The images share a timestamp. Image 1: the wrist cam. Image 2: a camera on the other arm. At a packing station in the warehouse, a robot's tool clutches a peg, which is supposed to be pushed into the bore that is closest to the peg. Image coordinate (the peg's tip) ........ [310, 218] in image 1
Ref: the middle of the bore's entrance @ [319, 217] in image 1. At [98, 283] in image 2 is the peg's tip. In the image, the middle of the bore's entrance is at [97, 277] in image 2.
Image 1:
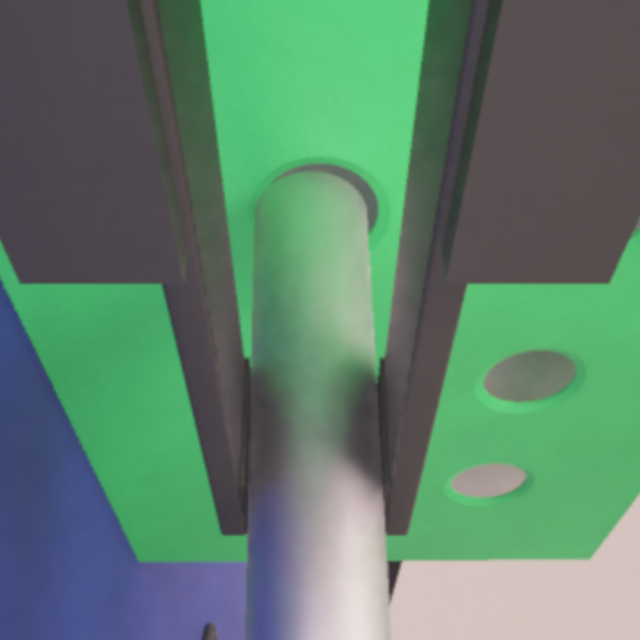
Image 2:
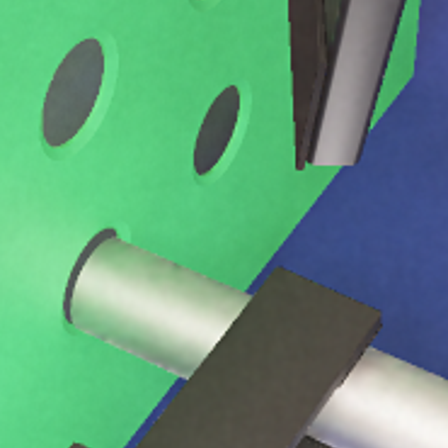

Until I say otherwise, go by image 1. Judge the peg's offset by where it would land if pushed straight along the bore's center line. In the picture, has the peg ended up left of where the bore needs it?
Yes

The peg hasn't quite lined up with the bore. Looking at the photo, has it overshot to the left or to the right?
It has overshot to the left.

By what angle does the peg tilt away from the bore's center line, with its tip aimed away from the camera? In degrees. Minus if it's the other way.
0
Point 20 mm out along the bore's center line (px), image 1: [320, 308]
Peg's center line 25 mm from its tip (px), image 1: [312, 335]
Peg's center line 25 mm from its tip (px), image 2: [208, 332]
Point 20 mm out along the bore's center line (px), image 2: [184, 318]
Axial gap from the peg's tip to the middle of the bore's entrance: 0 mm
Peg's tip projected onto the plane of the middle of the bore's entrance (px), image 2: [97, 283]
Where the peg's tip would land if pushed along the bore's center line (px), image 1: [310, 217]

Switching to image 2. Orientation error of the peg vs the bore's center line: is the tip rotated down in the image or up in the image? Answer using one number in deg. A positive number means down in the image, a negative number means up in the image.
1
